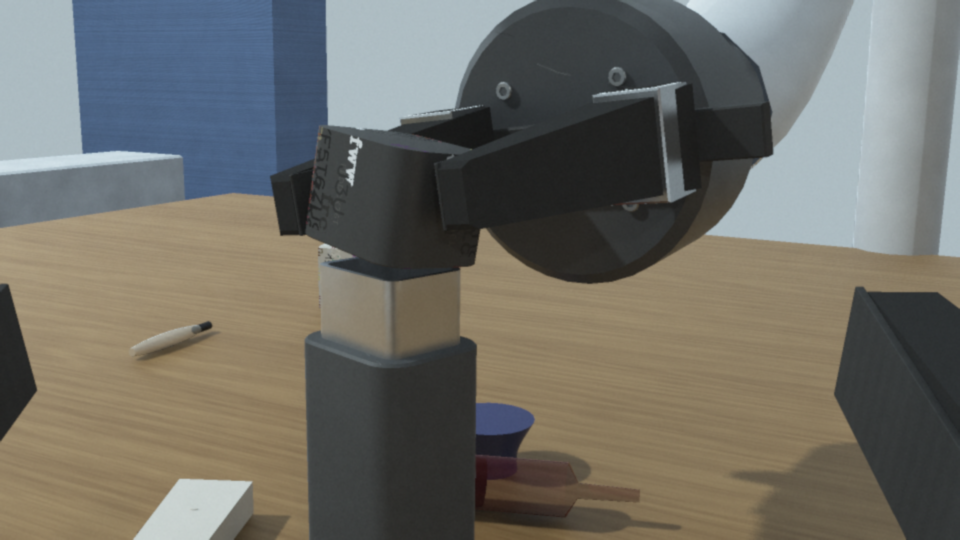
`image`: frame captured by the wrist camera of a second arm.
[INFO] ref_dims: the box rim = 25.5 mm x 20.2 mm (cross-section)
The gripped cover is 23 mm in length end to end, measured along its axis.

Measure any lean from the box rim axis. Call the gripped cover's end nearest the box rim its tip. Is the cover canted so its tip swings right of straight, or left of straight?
Left
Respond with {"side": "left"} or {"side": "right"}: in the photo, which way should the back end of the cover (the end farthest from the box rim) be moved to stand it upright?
{"side": "left"}
